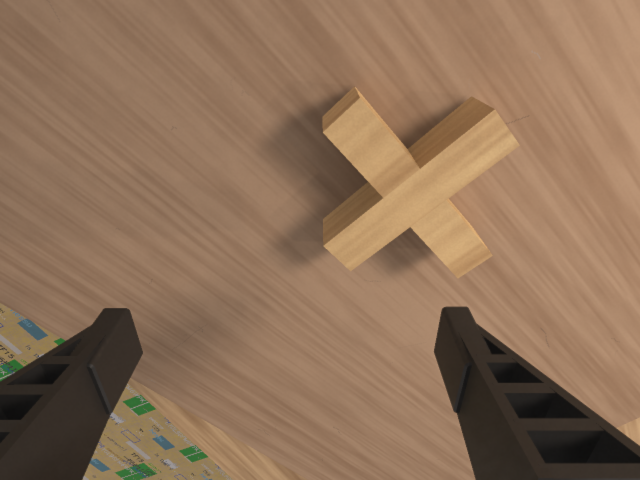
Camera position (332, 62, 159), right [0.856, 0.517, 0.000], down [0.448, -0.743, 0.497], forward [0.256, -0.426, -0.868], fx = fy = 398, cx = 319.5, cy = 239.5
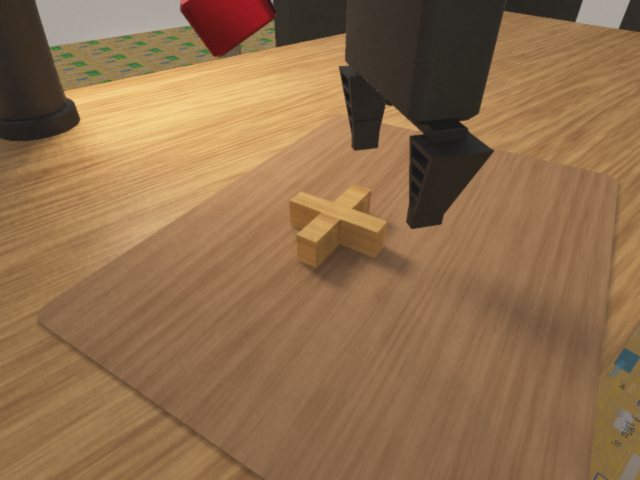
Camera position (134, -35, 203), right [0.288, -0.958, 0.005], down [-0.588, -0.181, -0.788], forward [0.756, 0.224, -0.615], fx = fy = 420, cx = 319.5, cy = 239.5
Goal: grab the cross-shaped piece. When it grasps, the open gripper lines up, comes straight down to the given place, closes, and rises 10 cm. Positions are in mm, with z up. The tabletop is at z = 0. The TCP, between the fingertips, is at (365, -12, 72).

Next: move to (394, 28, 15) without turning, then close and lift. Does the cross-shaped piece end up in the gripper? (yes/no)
yes

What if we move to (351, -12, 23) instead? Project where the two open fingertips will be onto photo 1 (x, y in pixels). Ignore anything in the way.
(151, 228) and (375, 227)

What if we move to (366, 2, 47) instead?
(183, 252) and (446, 251)

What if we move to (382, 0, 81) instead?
(199, 350) and (520, 349)

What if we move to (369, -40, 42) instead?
(154, 328) and (378, 327)

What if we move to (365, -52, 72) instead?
(98, 409) and (359, 408)

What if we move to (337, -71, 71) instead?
(1, 410) and (258, 409)
